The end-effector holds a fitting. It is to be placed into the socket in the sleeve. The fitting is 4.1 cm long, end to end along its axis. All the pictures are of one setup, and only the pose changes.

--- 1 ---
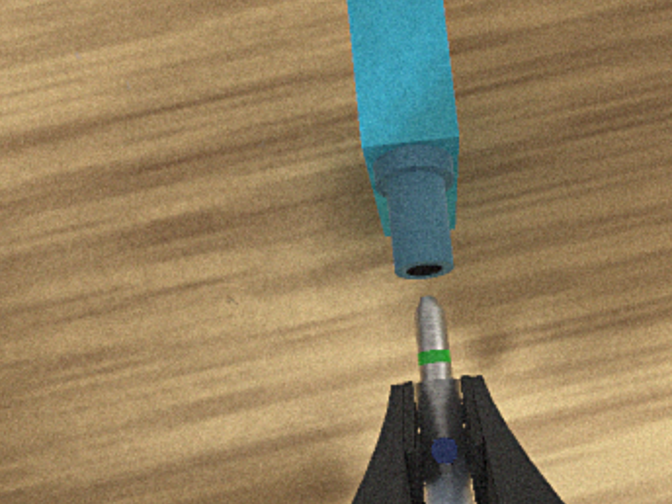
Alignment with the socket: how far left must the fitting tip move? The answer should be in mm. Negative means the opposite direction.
0.0
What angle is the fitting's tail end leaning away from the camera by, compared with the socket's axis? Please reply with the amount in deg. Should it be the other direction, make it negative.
0
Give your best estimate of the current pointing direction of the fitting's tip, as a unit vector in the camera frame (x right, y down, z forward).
[-0.11, -0.99, 0.12]

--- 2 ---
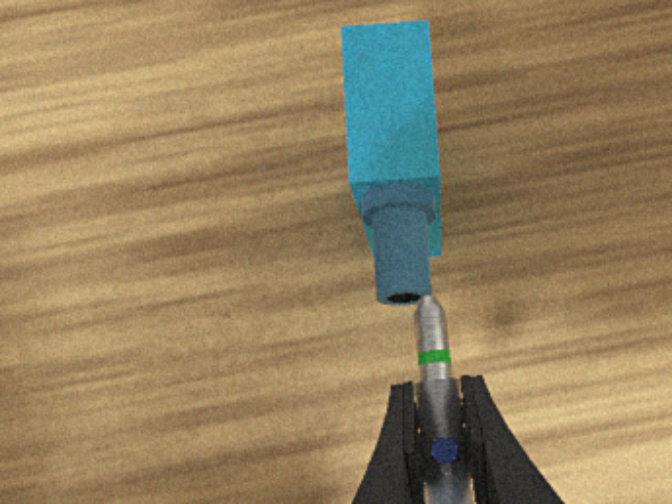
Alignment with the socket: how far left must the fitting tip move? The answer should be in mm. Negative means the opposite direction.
+4.5
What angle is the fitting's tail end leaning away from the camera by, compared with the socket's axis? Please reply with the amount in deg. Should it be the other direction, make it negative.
+1
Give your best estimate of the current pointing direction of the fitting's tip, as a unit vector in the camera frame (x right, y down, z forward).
[-0.11, -0.99, 0.12]

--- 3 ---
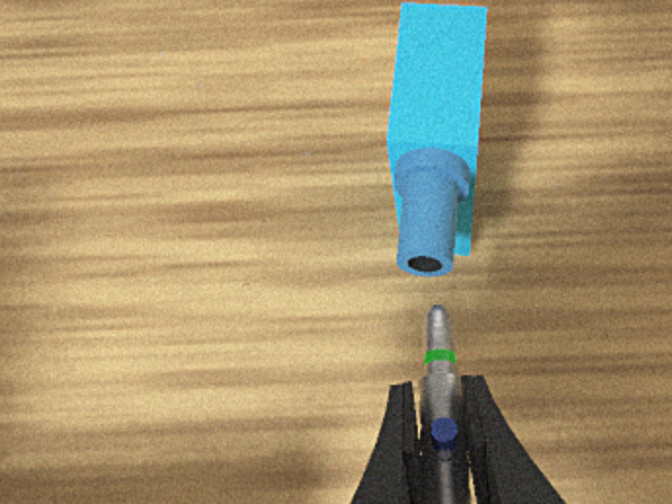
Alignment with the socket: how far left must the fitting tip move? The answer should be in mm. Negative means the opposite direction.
+3.2
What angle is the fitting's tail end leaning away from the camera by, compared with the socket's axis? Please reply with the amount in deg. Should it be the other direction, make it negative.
-8
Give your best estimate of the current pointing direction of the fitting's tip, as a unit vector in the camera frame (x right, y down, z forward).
[-0.04, -0.92, 0.39]
